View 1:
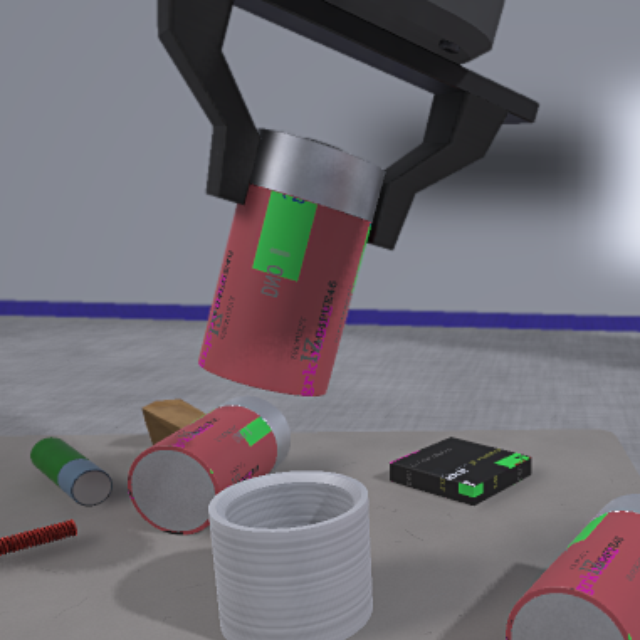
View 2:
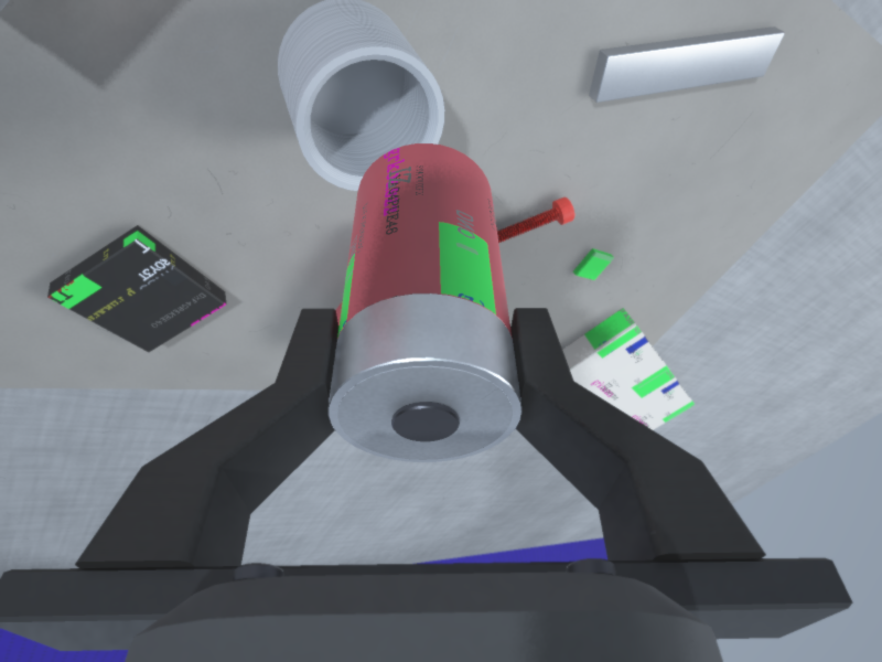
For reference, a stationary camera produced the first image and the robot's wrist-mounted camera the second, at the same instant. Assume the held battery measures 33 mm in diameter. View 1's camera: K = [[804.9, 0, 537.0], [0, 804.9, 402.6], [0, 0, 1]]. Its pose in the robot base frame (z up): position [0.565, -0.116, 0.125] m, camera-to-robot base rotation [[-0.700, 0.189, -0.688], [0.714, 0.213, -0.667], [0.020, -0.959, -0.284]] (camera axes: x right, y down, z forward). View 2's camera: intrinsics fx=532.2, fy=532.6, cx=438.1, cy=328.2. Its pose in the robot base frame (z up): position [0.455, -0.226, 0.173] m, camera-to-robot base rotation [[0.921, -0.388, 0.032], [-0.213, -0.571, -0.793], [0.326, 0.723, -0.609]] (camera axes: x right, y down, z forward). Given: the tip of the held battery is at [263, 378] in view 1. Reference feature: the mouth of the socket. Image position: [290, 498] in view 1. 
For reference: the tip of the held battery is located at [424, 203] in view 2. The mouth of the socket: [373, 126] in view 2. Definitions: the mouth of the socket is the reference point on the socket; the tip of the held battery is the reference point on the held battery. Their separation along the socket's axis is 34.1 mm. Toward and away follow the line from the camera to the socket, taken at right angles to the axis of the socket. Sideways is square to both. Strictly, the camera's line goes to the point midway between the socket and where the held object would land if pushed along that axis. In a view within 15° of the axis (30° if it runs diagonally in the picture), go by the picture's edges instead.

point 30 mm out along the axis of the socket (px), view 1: [282, 394]
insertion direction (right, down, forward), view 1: [-0.02, 0.96, 0.28]
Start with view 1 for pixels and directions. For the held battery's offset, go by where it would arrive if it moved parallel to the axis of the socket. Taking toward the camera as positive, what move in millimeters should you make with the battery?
2 mm
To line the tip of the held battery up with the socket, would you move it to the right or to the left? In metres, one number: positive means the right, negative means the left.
0.004
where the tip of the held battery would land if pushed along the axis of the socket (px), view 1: [273, 497]
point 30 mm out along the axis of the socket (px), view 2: [404, 186]
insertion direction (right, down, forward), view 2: [-0.33, -0.72, 0.61]
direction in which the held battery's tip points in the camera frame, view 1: [-0.29, 0.95, 0.12]
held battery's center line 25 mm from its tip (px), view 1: [287, 286]
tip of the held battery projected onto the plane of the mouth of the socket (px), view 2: [387, 134]
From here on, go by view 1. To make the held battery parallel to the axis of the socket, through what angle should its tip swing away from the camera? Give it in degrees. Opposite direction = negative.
3.7
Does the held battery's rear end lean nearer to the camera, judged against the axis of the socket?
no
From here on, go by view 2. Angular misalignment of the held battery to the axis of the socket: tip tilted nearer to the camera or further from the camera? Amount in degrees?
7.3° further
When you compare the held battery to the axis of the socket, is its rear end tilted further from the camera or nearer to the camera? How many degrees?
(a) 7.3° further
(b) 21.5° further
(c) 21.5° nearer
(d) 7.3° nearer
d
